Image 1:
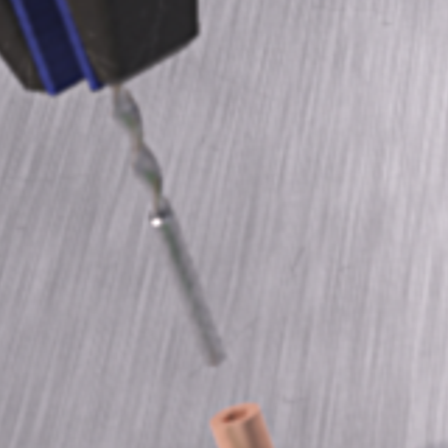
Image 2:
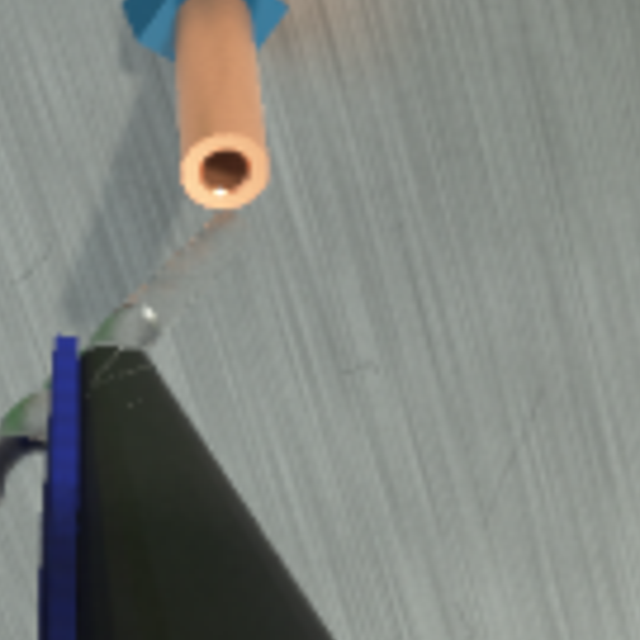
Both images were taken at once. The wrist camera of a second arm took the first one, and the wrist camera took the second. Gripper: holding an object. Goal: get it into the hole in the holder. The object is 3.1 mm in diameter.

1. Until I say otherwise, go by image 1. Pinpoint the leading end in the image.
(214, 358)
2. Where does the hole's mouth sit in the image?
(234, 414)
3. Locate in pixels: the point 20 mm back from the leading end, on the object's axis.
(170, 239)
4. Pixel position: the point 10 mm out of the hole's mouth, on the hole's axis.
(207, 340)
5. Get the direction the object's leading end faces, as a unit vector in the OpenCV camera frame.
[0.13, 0.55, 0.82]
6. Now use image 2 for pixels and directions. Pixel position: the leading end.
(230, 231)
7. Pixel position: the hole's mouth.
(225, 172)
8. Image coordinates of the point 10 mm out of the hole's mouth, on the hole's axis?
(232, 252)
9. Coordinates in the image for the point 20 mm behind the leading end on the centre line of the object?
(152, 310)
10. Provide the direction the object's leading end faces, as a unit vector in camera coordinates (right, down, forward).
[0.32, -0.42, 0.85]
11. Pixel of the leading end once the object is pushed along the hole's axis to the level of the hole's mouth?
(225, 171)
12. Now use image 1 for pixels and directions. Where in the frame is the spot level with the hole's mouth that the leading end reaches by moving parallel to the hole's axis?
(234, 415)
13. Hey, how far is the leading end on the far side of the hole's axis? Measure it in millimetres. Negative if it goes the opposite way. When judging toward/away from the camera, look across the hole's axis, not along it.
0.0
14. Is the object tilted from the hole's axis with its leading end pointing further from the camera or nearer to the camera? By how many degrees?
further, 27°
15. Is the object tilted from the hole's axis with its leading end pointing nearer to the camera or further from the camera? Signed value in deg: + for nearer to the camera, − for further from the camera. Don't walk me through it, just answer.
-27
